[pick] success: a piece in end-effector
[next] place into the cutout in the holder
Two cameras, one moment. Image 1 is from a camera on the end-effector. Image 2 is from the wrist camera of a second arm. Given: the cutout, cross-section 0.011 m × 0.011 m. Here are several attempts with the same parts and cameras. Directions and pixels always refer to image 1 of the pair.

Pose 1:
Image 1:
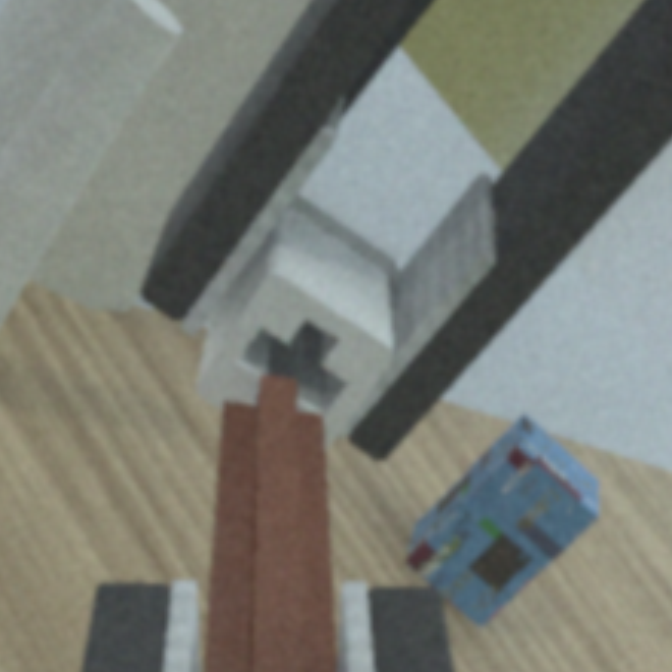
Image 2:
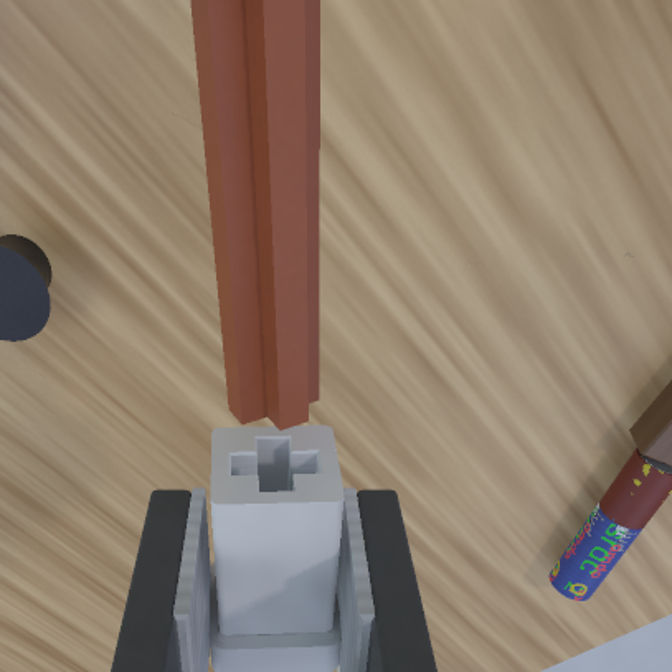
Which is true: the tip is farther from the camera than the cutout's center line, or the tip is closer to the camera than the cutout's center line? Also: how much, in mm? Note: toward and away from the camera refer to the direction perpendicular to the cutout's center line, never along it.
Farther, 3.4 mm

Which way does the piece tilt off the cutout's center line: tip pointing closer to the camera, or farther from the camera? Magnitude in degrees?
Closer, 1 degree

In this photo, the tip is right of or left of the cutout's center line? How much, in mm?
Left, 1.9 mm
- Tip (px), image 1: (271, 423)
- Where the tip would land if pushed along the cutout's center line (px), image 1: (273, 401)

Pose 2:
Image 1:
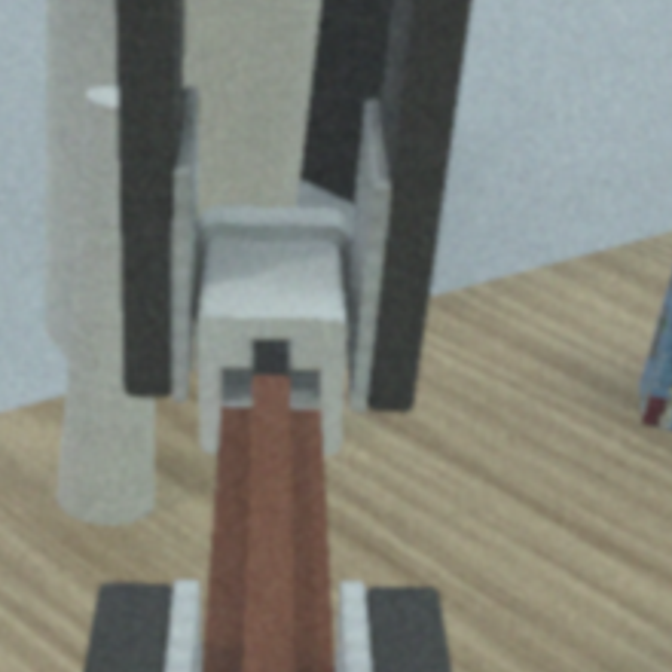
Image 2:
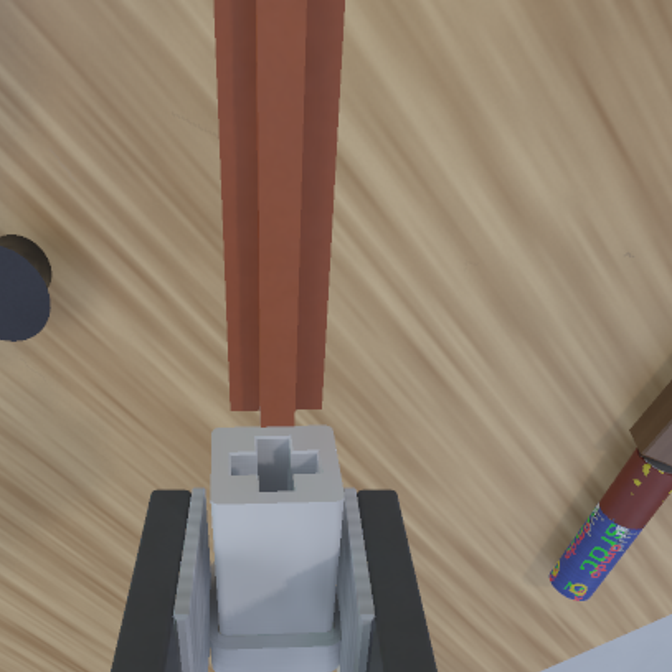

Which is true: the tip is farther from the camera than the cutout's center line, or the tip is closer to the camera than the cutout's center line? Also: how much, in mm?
0.0 mm

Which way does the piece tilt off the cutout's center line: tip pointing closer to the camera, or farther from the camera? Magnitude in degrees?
0 degrees

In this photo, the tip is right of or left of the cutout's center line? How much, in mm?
0.0 mm
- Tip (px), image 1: (271, 423)
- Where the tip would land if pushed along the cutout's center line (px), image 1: (271, 388)

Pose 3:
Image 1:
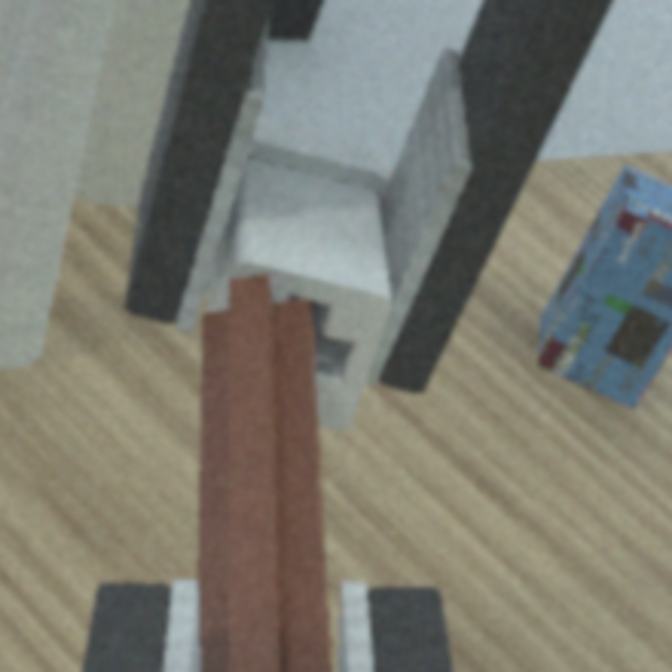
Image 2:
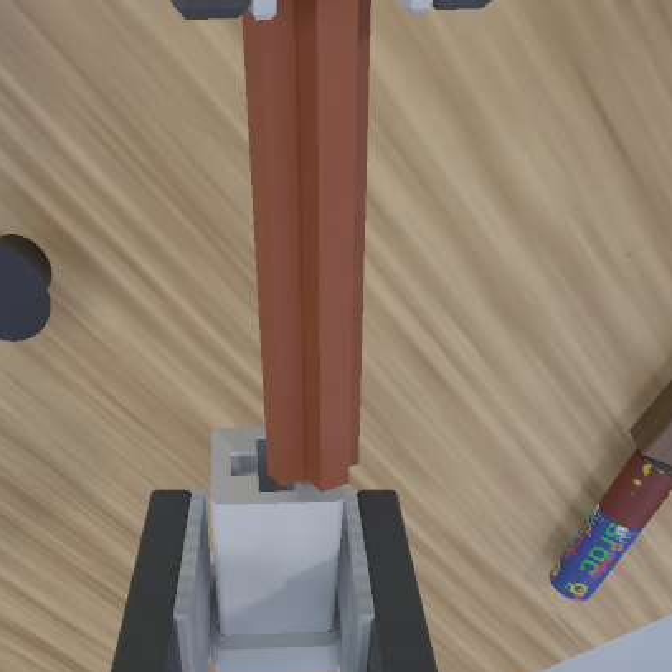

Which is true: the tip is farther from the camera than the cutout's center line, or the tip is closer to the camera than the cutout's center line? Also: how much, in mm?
Closer, 3.7 mm

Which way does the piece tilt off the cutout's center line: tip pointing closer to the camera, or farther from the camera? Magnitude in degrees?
Closer, 8 degrees

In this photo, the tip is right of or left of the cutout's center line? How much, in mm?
Left, 3.7 mm
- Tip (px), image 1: (258, 321)
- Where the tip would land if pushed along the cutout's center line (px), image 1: (258, 317)

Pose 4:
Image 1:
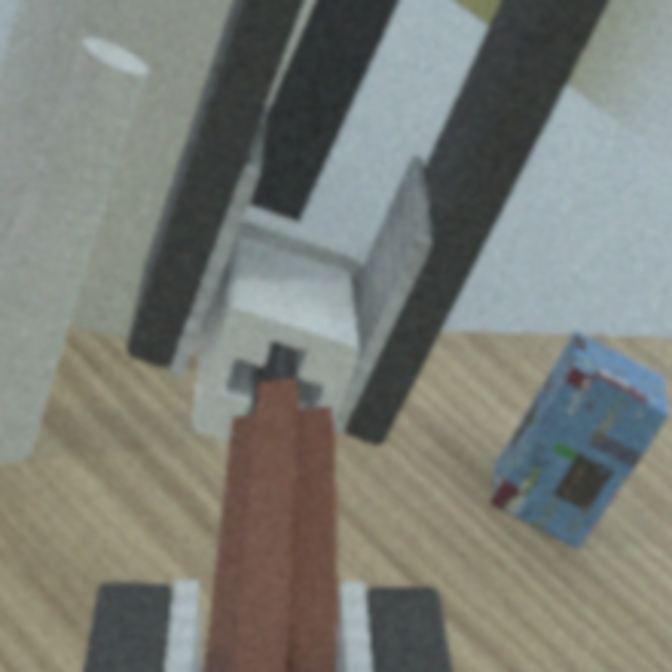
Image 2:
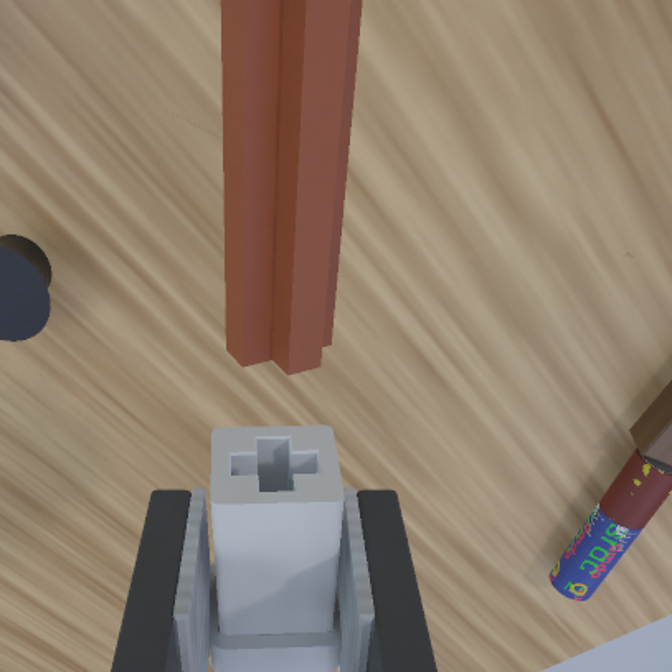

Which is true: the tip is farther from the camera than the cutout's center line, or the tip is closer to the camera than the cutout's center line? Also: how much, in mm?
Closer, 3.8 mm

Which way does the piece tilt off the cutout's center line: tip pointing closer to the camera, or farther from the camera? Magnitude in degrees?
Farther, 1 degree

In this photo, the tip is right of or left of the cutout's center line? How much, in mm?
Right, 1.1 mm
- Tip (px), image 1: (284, 427)
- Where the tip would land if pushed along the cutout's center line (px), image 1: (283, 358)
